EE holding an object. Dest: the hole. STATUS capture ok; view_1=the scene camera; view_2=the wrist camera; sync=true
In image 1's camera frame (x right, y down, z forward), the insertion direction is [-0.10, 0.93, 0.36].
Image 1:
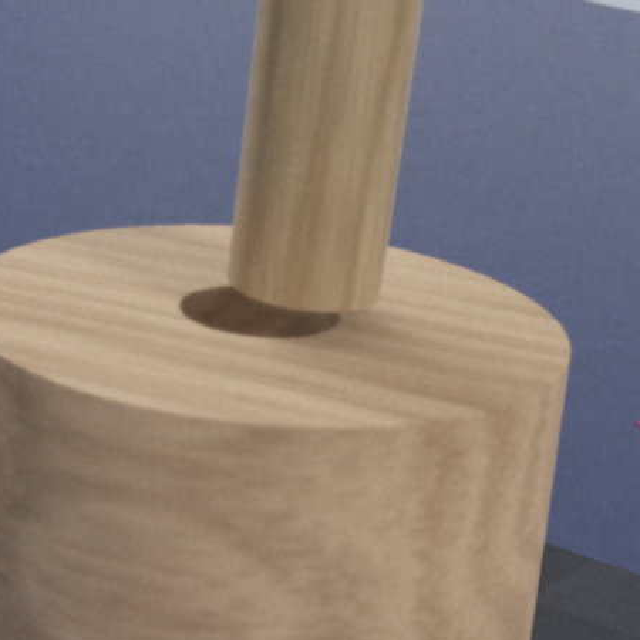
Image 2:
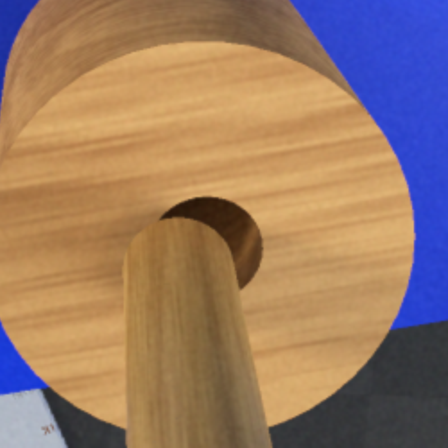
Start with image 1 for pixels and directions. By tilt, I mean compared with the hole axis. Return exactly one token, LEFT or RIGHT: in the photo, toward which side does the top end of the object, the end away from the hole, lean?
RIGHT

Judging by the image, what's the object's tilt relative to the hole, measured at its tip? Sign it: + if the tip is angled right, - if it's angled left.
-2.0°

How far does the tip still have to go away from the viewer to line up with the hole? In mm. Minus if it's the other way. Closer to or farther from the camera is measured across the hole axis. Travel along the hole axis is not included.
1

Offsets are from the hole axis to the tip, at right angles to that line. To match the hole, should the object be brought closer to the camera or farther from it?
Farther

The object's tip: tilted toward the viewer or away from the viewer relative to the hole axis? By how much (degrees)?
Away, 1.4 degrees

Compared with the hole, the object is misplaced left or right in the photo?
Right

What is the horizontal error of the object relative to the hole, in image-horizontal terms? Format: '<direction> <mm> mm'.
right 4 mm
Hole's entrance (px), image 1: (259, 311)
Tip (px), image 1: (303, 284)
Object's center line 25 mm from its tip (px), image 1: (338, 17)
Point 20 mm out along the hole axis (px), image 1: (277, 100)
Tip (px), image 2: (178, 268)
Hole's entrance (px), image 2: (205, 249)
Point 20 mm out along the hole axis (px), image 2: (226, 333)
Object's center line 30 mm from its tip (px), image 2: (194, 410)
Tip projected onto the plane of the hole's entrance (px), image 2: (175, 256)
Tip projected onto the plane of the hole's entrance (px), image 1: (300, 319)
